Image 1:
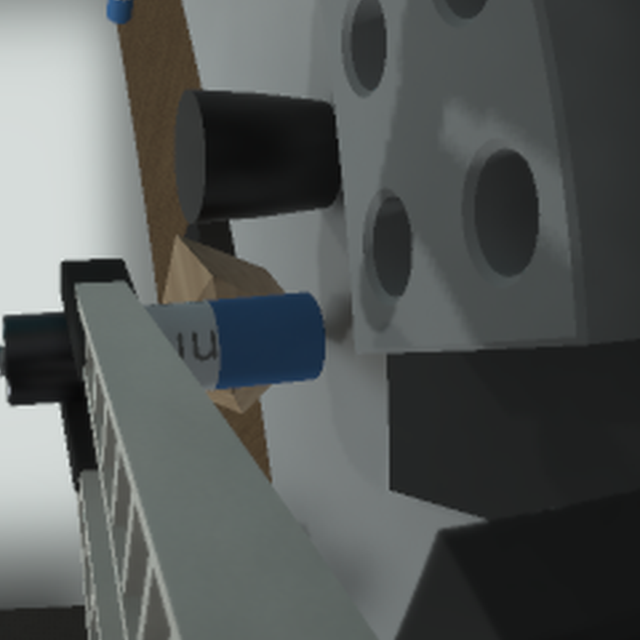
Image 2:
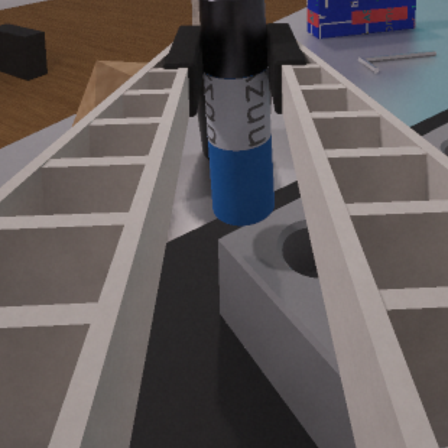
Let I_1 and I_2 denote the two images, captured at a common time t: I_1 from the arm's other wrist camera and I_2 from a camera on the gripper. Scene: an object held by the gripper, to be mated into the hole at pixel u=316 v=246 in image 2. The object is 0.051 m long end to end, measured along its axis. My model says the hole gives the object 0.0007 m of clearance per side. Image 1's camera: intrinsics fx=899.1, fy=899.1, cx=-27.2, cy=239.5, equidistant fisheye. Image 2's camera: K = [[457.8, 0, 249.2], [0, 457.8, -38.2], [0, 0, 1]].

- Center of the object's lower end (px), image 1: (311, 335)
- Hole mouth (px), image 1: (386, 246)
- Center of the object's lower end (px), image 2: (243, 205)
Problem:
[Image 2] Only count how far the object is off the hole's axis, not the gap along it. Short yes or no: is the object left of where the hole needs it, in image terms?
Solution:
Yes
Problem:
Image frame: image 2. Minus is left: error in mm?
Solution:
-16.5 mm
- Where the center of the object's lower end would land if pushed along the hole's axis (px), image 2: (244, 244)
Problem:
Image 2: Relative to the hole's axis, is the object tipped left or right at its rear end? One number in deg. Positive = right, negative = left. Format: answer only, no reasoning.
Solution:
-2
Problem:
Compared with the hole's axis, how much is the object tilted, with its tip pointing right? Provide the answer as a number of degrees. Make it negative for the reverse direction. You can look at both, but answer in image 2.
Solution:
2
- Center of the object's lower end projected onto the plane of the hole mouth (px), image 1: (365, 332)
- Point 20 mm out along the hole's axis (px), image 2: (316, 165)
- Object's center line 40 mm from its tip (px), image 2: (233, 36)
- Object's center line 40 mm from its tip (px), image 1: (68, 356)
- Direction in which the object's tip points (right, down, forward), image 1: [1.00, -0.07, -0.02]
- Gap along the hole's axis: 9.7 mm
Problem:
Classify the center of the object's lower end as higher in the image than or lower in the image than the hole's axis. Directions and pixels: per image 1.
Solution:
Lower
